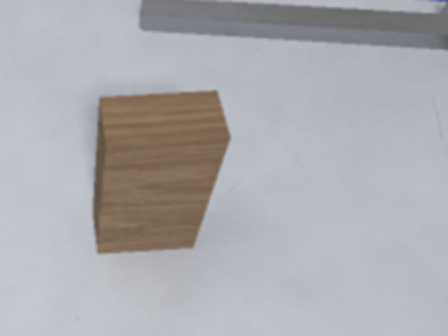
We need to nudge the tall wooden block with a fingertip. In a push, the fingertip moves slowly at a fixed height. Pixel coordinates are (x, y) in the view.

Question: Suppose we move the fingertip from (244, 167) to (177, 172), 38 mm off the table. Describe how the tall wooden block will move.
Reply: It slides, and turns counterclockwise by about 20° (seen from above).
